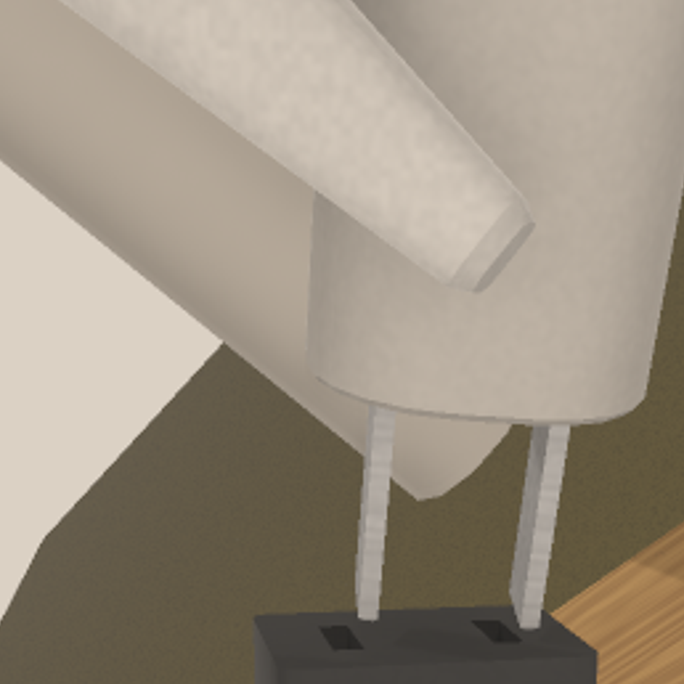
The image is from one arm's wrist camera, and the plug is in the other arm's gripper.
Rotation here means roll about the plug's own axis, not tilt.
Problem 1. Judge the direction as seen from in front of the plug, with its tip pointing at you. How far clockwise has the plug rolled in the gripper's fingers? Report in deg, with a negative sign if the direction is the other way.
+19.1
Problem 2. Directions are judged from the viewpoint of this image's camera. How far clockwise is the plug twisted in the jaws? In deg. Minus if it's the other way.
-19.1
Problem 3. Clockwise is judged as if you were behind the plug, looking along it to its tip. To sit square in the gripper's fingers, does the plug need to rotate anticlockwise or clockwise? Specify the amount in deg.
clockwise, 19.1°
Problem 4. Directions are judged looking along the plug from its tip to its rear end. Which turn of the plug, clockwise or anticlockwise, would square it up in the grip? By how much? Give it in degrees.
anticlockwise, 19.1°
